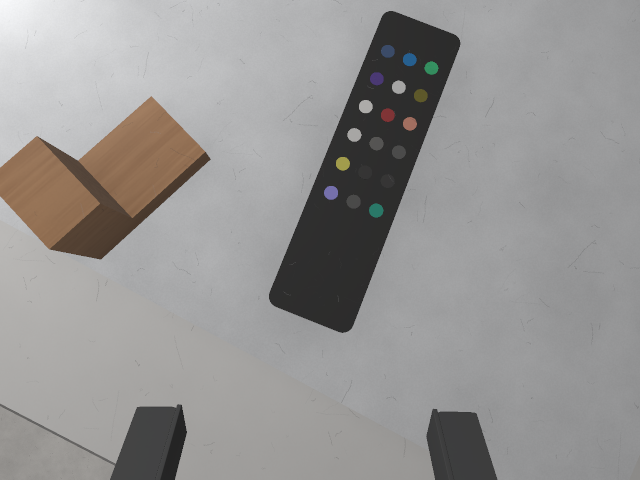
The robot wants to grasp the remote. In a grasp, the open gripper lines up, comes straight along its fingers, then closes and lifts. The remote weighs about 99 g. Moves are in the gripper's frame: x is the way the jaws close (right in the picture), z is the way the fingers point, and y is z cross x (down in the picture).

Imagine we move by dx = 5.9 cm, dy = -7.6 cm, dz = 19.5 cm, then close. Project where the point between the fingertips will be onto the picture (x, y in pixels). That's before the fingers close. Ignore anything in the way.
[429, 18]

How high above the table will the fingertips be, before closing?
1.3 cm

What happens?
It slips out as the fingers close.

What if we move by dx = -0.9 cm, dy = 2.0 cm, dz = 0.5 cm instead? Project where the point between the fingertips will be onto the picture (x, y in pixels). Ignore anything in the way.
[277, 446]

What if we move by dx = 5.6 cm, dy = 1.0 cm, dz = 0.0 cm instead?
[496, 444]
